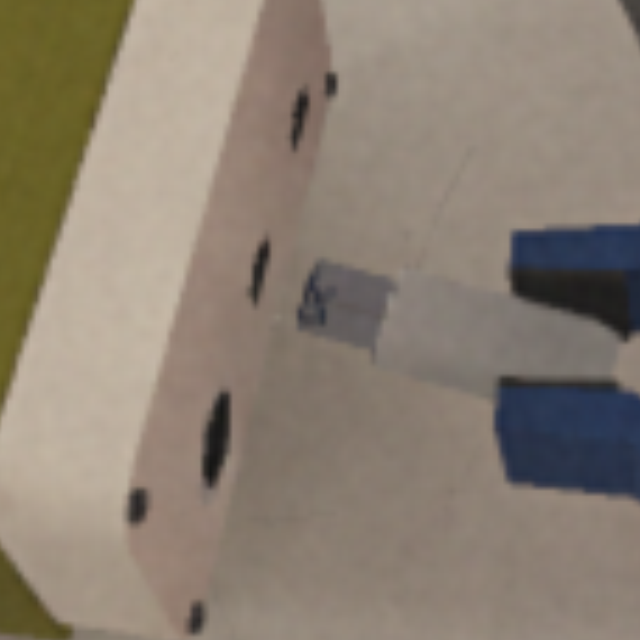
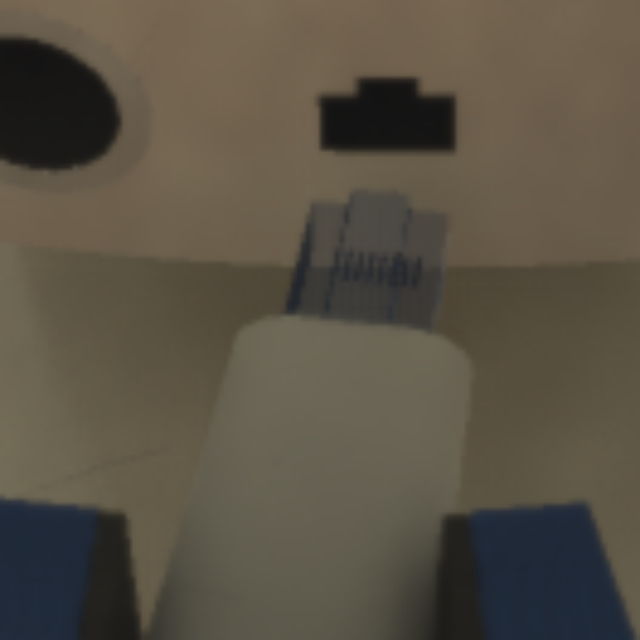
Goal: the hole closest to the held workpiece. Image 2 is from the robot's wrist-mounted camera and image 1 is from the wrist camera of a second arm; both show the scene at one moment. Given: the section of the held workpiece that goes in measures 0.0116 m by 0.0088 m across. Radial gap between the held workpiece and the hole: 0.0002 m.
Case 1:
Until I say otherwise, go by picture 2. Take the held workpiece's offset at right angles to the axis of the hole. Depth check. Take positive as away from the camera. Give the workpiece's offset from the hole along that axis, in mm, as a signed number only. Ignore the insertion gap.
+6

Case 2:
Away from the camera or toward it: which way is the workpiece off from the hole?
away

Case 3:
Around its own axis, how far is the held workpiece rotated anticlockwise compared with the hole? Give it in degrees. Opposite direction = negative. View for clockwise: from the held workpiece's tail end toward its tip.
-2

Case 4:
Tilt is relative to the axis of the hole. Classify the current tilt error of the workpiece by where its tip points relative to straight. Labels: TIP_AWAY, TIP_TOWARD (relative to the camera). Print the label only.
TIP_TOWARD

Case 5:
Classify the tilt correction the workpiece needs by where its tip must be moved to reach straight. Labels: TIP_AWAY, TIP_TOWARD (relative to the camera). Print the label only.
TIP_AWAY

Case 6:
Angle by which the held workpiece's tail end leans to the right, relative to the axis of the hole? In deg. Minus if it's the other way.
-6

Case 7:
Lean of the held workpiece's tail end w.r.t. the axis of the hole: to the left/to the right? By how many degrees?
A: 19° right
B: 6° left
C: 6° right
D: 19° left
B
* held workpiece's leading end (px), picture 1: (307, 294)
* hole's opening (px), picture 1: (260, 271)
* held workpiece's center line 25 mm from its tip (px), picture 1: (441, 331)
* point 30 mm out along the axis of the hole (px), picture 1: (426, 293)
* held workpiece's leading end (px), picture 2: (380, 227)
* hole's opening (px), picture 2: (387, 124)
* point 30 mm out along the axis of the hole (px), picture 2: (373, 375)
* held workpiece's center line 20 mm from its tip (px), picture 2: (343, 411)
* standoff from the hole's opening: 8 mm
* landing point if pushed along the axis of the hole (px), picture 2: (384, 169)
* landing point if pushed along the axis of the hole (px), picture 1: (264, 288)

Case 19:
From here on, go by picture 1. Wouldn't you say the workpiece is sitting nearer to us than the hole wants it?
No
